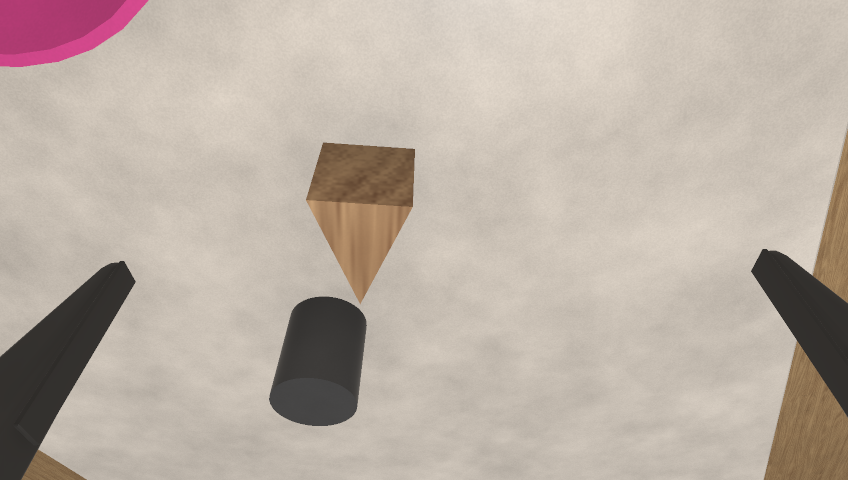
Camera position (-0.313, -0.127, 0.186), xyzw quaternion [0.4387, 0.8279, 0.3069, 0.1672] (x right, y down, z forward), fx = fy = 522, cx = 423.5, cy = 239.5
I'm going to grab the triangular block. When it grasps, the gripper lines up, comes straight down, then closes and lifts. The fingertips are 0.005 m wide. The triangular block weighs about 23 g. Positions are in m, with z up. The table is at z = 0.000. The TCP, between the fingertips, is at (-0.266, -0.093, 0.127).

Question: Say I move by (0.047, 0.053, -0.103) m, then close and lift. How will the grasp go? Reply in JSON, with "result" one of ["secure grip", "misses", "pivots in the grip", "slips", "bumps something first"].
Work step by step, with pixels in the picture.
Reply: Open fingertips: (352, 213) and (605, 208)
Their height above the table: 0.024 m
Way in: a finger hits the triangular block at (348, 243).
Answer: {"result": "bumps something first"}

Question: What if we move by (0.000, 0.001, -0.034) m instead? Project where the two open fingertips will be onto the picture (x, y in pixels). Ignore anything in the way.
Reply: (205, 159) and (680, 148)
